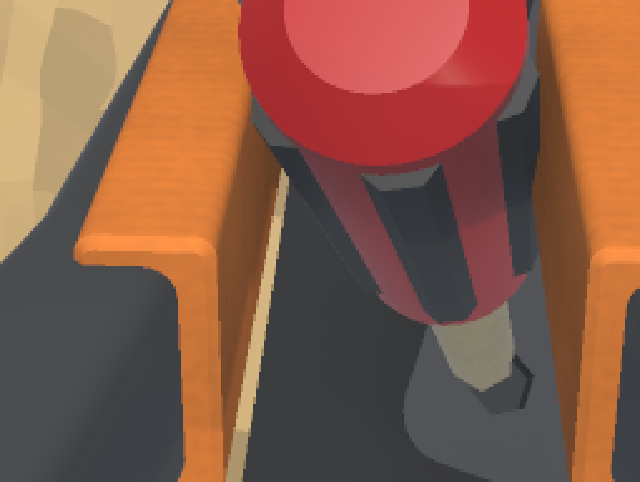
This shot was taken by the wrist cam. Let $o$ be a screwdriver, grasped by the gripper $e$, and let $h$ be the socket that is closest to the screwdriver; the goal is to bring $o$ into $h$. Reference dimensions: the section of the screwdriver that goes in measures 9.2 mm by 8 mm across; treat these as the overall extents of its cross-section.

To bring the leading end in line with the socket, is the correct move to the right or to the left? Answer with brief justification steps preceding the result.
Leading end at [482, 358], socket at [502, 382]
Gap along the axis ≈ 16.5 mm
Pushed straight in, it lands at [474, 363]
Its miss has a component of 27.0 px to the left
Scale that way ≈ 6.64 px/mm
Offset = 27.0 / 6.64 = 4.1 mm
So: Right
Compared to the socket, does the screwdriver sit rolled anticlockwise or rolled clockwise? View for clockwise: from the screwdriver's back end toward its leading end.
Anticlockwise
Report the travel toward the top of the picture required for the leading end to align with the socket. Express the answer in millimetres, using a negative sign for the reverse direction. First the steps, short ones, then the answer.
Leading end at [482, 358], socket at [502, 382]
Gap along the axis ≈ 16.5 mm
Pushed straight in, it lands at [474, 363]
Its miss has a component of 18.8 px toward the top of the picture
Scale that way ≈ 6.86 px/mm
Offset = 18.8 / 6.86 = 2.7 mm
So: -2.7
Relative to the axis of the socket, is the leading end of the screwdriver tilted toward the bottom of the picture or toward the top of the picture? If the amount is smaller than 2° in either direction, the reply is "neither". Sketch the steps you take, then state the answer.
Leading end at [482, 358]
50 mm back along its center line: [463, 295]
If it were straight, that would be at [515, 335]
The difference has a component of 40.0 px toward the top of the picture
At about 9.46 px/mm, that's 40.0 / 9.46 = 4.2 mm
Its back end leans asin(4.2 / 50) = 5° that way, so its leading end points toward the bottom of the picture
So: Down
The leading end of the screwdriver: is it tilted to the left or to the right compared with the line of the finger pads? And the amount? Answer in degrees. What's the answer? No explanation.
Right, 5°
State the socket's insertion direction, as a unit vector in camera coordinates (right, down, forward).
[-0.03, 0.28, 0.96]
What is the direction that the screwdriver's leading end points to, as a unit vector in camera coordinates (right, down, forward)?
[0.08, 0.36, 0.93]
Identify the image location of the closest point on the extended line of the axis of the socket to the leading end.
[511, 378]
